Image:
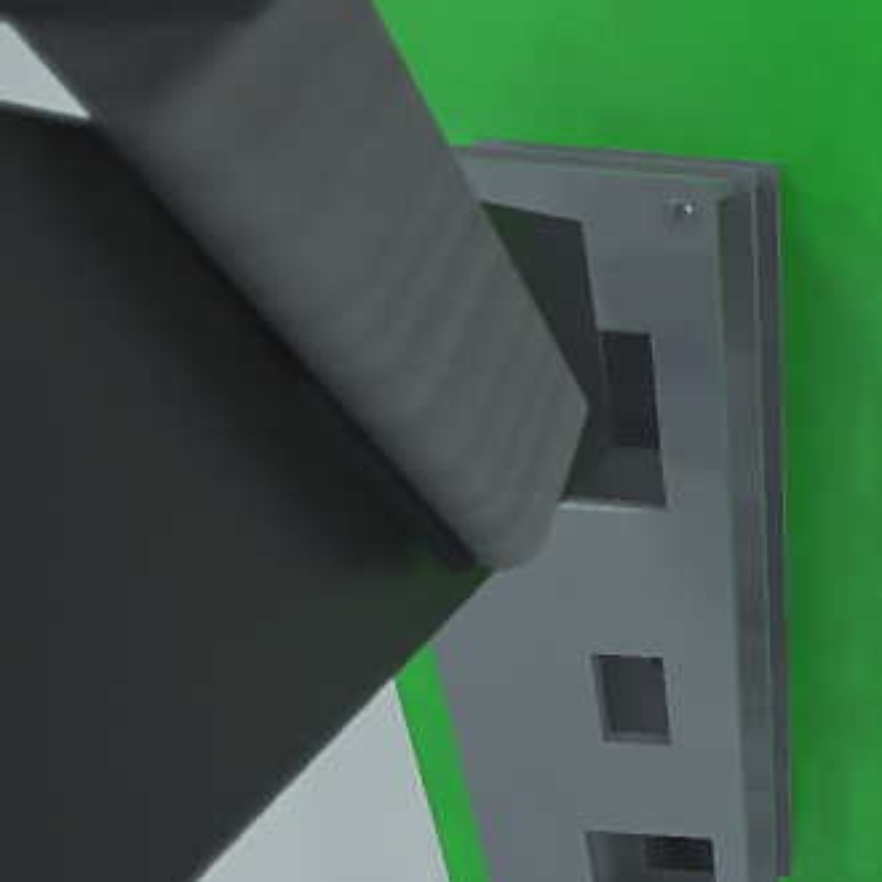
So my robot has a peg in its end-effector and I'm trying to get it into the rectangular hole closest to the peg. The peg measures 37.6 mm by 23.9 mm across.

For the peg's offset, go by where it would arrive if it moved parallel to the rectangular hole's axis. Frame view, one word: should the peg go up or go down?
down
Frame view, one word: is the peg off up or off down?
up
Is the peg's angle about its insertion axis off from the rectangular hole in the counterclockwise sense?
Yes.
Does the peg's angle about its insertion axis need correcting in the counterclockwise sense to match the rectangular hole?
No.
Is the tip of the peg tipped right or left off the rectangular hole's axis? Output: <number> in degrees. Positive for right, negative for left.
-11.7
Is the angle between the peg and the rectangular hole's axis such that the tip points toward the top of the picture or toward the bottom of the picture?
down
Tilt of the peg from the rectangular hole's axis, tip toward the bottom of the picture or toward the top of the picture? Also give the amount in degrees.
down, 8.9°
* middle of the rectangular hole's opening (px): (597, 423)
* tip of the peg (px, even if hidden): (525, 340)
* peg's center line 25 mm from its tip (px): (475, 355)
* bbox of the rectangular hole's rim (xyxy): [523, 325, 664, 511]
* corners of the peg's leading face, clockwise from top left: (435, 230), (576, 229), (607, 440), (477, 446)
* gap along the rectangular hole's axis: 22.4 mm
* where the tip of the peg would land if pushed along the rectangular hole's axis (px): (580, 312)
